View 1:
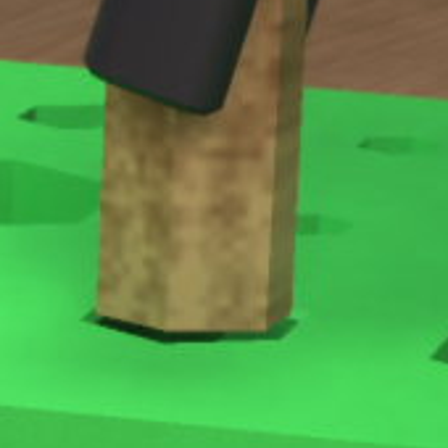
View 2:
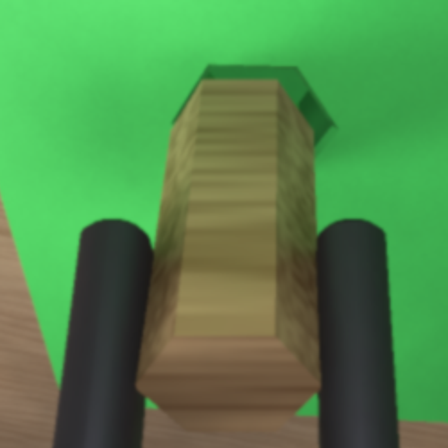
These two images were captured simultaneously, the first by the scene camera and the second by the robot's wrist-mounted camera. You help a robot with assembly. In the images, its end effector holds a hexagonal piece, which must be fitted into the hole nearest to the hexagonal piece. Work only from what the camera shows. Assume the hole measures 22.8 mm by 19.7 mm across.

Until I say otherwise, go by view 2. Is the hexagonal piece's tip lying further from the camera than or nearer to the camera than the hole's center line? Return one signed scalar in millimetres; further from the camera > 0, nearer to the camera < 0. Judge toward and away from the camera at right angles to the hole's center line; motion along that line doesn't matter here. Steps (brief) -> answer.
View 2: tip at (241, 131), hole at (254, 126)
View 1: tip at (194, 313), hole at (195, 316)
Let g be the gap along the axis, d the offset away from view 2's camera, and s the offset to the right in view 2
s ≈ -1.7 mm
In view 2 it looks 0.9 mm out along the axis: 0.62 g + 0.78 d + 0.01 s = 0.9
In view 1 it looks 0.3 mm out along the axis: 0.97 g - 0.09 d + 0.22 s = 0.3
Solving: g = 0.7 mm, d = 0.6 mm
=> 0.6

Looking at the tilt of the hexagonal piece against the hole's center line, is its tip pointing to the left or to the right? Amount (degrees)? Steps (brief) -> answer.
Tip at (241, 131)
30 mm back along its center line: (233, 283)
If it were straight, that would be at (219, 283)
The difference has a component of 13.9 px to the right
At about 8.13 px/mm, that's 13.9 / 8.13 = 1.7 mm
Its back end leans asin(1.7 / 30) = 3° that way, so its tip points to the left
=> left, 3°

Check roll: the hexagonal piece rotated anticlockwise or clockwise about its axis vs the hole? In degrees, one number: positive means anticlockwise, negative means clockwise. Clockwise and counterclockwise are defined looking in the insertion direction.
0

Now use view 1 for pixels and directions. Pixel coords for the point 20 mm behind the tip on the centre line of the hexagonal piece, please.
(203, 123)

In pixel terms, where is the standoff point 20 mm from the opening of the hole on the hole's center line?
(201, 128)

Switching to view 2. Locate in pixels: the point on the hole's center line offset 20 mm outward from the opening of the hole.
(242, 221)

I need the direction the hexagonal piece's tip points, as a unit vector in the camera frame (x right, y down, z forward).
[0.00, -0.70, 0.71]

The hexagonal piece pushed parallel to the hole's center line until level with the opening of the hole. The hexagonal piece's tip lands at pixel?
(242, 127)

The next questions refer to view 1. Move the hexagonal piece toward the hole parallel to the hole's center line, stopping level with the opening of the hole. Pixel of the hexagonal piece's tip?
(193, 320)

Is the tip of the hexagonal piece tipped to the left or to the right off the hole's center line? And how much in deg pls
left, 1°

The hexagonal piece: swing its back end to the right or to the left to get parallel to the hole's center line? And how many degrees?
left, 1°
